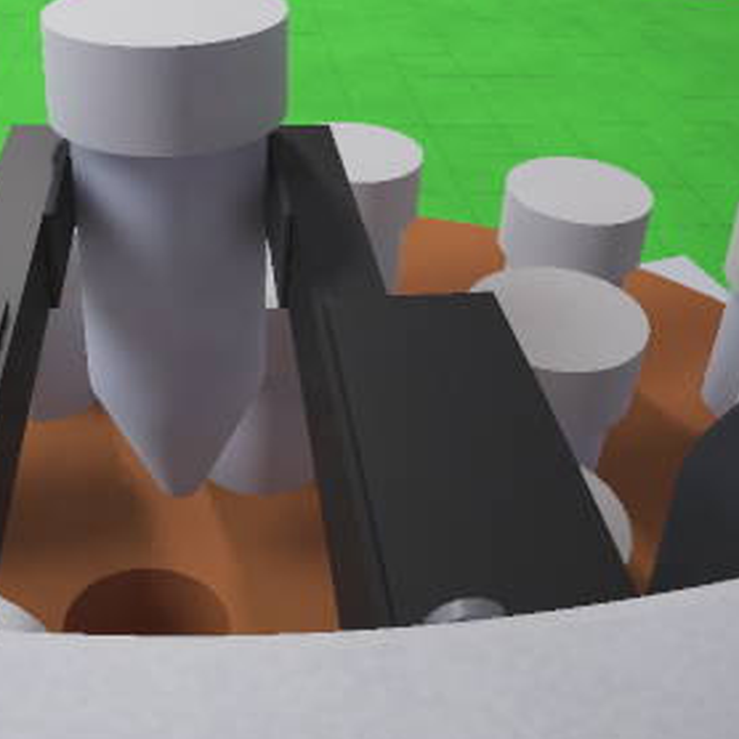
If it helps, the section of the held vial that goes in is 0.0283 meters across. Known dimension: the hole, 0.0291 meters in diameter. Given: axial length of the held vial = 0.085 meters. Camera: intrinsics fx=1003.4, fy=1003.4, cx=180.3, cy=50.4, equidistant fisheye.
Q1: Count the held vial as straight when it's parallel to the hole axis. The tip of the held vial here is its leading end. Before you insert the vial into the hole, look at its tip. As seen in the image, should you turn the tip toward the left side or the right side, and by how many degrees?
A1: The left side, 2 degrees
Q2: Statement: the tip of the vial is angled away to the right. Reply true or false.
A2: true
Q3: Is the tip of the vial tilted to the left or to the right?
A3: The tip is tilted to the right.
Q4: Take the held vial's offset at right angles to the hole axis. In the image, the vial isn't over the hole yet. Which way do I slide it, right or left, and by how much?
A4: Left, 6.4 mm
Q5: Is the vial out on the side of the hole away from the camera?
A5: Yes
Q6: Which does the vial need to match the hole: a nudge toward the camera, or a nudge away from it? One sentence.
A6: It needs a nudge toward the camera.
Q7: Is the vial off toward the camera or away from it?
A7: away
